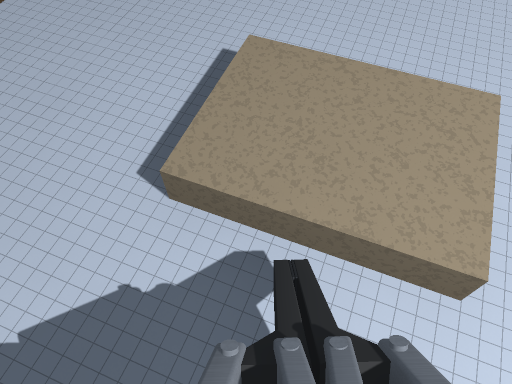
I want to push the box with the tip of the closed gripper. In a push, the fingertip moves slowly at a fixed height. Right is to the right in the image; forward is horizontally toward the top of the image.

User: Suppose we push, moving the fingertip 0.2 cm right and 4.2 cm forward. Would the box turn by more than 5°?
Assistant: Yes
